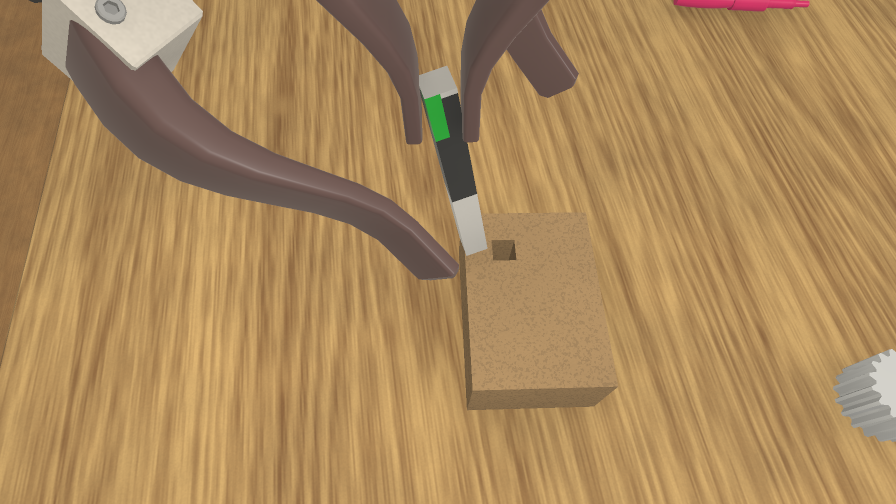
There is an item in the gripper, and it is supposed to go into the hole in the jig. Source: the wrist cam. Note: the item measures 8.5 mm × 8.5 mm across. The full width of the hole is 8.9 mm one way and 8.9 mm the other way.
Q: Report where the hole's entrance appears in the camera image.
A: [503, 250]
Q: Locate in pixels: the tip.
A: [473, 243]
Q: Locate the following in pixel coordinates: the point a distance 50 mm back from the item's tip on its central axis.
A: [454, 163]
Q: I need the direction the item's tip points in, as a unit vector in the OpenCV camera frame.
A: [0.15, 0.47, 0.87]
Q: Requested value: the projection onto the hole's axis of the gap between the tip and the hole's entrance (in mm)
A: 1.7 mm
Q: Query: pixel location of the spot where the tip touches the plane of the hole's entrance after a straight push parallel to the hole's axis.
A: [473, 245]
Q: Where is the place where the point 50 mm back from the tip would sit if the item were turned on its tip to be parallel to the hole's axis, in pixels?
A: [485, 161]
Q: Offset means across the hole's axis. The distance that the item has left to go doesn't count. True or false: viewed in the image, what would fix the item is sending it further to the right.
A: True
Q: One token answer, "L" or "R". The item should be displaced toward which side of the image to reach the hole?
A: R
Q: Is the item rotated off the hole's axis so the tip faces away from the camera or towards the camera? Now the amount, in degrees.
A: Away, 2°
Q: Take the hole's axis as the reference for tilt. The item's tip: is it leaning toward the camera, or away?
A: away
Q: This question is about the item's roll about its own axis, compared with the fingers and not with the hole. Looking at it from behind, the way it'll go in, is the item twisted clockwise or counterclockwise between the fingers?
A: counterclockwise
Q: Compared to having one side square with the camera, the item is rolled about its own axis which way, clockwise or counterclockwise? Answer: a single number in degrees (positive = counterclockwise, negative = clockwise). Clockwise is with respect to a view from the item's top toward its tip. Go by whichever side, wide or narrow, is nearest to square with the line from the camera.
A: 7
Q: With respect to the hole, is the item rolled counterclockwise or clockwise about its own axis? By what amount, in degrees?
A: Counterclockwise, 15°
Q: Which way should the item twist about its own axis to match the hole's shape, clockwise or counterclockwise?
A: Clockwise
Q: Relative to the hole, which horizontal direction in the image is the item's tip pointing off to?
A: Right
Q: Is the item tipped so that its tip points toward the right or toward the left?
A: Its tip points toward the right.
